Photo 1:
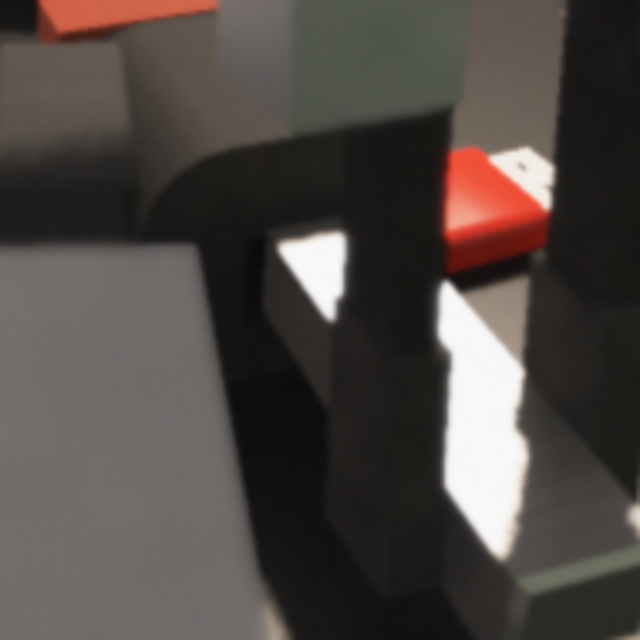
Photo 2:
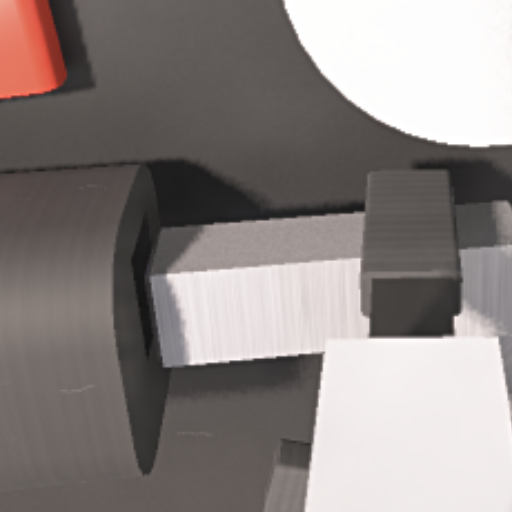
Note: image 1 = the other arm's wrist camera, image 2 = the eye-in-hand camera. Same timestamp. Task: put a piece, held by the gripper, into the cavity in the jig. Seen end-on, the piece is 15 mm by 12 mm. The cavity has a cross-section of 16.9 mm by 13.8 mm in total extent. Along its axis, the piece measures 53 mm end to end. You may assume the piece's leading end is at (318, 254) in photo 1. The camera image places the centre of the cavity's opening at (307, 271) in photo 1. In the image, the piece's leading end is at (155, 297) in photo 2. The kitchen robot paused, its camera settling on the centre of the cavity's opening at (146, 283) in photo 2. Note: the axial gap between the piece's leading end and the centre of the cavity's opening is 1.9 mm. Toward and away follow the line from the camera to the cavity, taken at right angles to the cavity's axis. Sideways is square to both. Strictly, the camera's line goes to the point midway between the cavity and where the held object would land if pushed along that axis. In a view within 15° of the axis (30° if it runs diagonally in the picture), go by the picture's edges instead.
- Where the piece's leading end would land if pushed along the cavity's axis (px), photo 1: (311, 245)
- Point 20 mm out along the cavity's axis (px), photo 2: (285, 271)
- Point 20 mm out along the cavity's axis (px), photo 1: (385, 379)
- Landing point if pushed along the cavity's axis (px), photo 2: (142, 298)
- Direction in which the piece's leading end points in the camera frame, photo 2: [-0.99, 0.06, -0.11]
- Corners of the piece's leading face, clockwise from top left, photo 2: (154, 238), (165, 313), (156, 358), (144, 278)
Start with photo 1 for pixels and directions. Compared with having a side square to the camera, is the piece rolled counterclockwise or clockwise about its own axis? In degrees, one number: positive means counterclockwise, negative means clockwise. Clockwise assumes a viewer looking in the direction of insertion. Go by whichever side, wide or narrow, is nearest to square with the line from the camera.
-32
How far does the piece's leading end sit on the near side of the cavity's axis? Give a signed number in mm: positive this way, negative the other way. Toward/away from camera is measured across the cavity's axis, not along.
3.2
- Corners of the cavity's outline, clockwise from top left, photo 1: (248, 239), (373, 214), (363, 301), (242, 326)
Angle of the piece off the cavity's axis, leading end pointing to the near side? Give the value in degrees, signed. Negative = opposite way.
0
